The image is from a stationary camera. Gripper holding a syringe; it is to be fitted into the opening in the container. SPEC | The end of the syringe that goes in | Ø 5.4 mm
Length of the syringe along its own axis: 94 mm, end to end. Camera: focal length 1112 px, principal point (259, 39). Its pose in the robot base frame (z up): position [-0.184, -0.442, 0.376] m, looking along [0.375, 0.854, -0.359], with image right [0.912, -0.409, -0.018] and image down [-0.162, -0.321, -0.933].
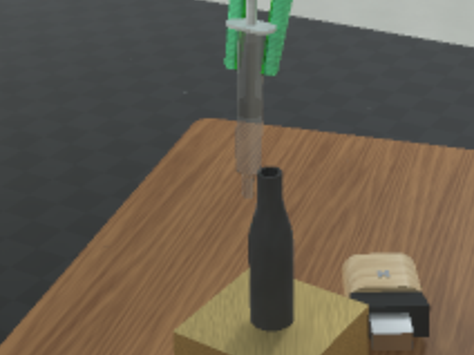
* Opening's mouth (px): (269, 172)
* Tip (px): (248, 197)
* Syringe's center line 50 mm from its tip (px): (250, 90)
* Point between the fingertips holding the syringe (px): (250, 72)
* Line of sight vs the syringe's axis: 63.6°
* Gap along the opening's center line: 2 mm
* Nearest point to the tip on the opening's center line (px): (269, 169)
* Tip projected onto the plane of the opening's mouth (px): (248, 200)
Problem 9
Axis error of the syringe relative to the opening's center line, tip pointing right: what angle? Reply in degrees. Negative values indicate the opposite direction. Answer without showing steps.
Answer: -2.1
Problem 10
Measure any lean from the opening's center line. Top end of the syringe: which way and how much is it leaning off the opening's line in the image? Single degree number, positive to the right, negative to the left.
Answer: 2.1°
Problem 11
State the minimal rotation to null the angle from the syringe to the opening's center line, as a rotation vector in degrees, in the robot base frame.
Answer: [2, -3, 0]
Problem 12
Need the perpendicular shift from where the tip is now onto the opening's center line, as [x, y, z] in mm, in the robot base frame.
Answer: [19.3, 19.5, 0.0]
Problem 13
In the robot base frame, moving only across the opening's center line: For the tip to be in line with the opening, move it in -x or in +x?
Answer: +x
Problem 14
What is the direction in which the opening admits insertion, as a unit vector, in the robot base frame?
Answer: [0.00, 0.00, -1.00]
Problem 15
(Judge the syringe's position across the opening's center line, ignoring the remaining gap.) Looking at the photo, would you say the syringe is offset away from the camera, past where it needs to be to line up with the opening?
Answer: No
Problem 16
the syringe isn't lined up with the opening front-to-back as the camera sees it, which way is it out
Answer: forward, toward the camera
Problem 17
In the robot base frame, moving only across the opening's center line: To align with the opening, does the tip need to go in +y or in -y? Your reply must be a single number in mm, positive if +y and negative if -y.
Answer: 20
